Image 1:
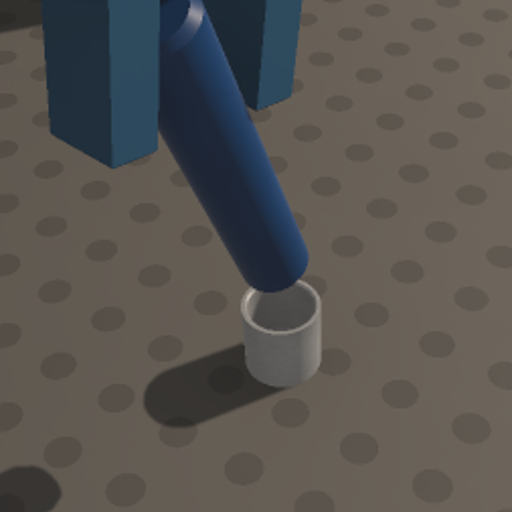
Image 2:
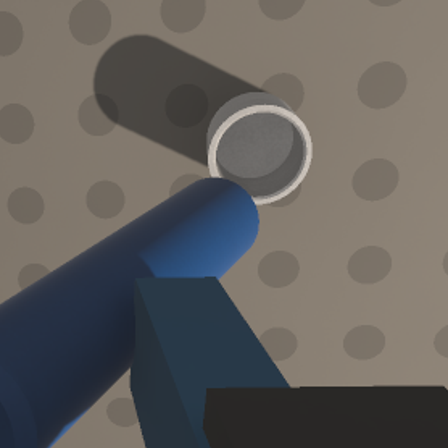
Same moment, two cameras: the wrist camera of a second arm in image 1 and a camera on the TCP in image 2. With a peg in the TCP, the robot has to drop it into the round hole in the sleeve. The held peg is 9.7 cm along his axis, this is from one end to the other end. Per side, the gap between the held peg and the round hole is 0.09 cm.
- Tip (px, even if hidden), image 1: (276, 264)
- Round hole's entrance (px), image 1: (280, 304)
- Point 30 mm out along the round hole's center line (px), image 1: (277, 233)
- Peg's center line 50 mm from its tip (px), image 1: (223, 159)
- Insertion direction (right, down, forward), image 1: [0.02, 0.63, 0.77]
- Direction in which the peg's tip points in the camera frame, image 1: [0.24, 0.38, 0.89]
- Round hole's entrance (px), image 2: (259, 156)
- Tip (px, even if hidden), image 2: (217, 218)
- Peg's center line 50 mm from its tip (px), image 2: (122, 294)
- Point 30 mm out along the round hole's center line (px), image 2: (270, 184)
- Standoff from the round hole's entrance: 30.0 mm
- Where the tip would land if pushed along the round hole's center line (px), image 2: (214, 186)
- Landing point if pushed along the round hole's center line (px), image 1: (279, 335)

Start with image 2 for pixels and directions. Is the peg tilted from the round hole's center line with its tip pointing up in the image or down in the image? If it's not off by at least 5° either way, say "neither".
neither

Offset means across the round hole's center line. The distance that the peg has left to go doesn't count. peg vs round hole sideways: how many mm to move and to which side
10.4 mm, right

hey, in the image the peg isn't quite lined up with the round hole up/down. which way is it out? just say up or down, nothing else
down

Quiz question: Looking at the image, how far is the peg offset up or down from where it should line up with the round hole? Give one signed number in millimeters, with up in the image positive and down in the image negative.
-8.6 mm

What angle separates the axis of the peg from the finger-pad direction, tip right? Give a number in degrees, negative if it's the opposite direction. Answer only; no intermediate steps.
32.4
